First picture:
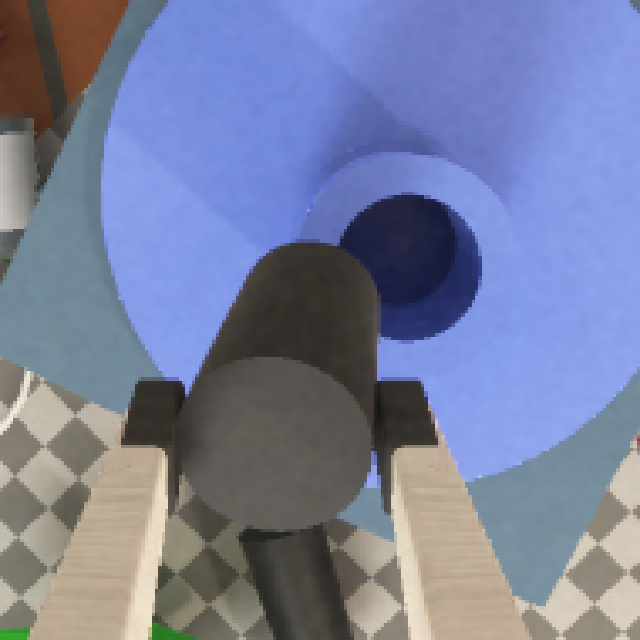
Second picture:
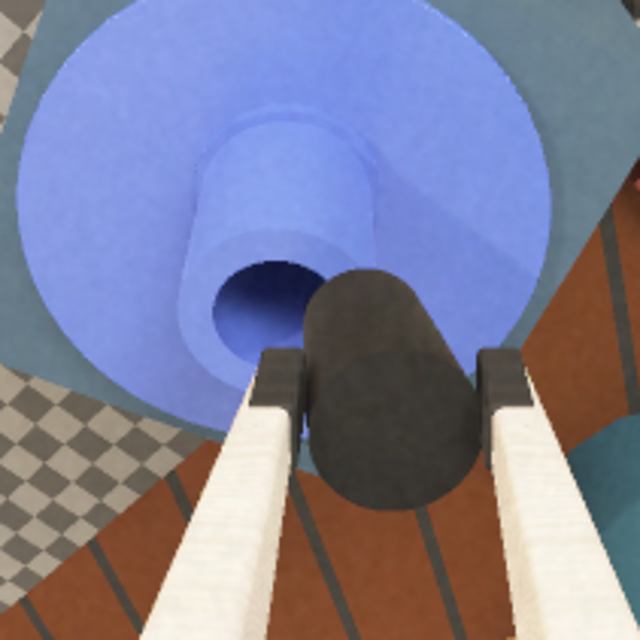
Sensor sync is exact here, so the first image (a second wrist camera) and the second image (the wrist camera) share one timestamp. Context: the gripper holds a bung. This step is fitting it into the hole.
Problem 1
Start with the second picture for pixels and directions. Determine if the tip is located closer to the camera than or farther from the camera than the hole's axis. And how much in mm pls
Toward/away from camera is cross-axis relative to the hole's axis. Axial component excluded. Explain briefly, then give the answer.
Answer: Tip at (364, 327), hole at (277, 316)
Gap along the axis ≈ 9.9 mm
Pushed straight in, it lands at (362, 292)
Its miss has a component of 25.0 px closer to the camera
Scale that way ≈ 5.17 px/mm
Offset = 25.0 / 5.17 = 4.8 mm
So: Closer, 4.8 mm

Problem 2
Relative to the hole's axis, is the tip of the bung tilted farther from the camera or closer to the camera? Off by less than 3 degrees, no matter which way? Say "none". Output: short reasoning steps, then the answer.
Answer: Tip at (364, 327)
30 mm back along its center line: (387, 402)
If it were straight, that would be at (369, 454)
The difference has a component of 47.1 px closer to the camera
At about 5.89 px/mm, that's 47.1 / 5.89 = 8.0 mm
Its back end leans asin(8.0 / 30) = 15° that way, so its tip points farther from the camera
So: Farther

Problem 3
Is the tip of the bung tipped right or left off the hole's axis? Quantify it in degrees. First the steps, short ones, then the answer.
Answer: Tip at (364, 327)
30 mm back along its center line: (387, 402)
If it were straight, that would be at (369, 454)
The difference has a component of 15.6 px right
At about 7.64 px/mm, that's 15.6 / 7.64 = 2.0 mm
Its back end leans asin(2.0 / 30) = 4° that way, so its tip points left
So: Left, 4 degrees

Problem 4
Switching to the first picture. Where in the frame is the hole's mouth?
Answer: (408, 268)

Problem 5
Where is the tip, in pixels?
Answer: (309, 306)

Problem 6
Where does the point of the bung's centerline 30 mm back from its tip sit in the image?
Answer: (283, 406)

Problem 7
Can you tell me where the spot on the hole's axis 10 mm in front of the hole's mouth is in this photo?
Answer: (412, 275)

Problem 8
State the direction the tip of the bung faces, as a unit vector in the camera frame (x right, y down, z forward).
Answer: [0.12, -0.32, 0.94]

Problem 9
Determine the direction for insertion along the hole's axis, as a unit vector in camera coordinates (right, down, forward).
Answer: [0.04, -0.06, 1.00]

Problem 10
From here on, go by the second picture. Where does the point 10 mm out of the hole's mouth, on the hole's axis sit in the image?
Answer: (275, 352)

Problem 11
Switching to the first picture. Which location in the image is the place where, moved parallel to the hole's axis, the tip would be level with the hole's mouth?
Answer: (311, 297)

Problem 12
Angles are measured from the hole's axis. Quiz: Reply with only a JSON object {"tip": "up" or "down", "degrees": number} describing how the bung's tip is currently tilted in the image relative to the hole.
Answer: {"tip": "up", "degrees": 15}
